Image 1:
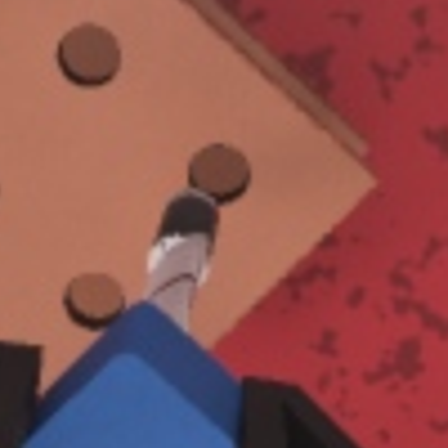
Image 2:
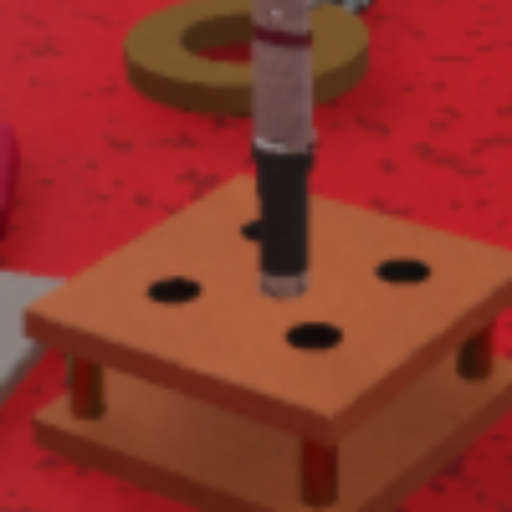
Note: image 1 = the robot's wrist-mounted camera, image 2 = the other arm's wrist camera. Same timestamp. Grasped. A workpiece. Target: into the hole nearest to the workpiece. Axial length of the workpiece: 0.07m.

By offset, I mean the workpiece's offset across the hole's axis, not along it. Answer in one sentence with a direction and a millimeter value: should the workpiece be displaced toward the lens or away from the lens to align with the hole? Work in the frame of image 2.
It should be displaced 2.5 mm toward the lens.
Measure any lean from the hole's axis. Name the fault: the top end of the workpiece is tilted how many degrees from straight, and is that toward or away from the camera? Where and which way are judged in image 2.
2.3 degrees away from the camera
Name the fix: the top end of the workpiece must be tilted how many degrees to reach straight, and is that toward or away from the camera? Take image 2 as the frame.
2.3 degrees toward the camera
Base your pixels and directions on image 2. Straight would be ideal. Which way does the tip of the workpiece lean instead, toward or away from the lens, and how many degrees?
Toward the lens, 2.3°
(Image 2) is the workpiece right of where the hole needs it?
no
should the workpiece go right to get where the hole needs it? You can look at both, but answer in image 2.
yes
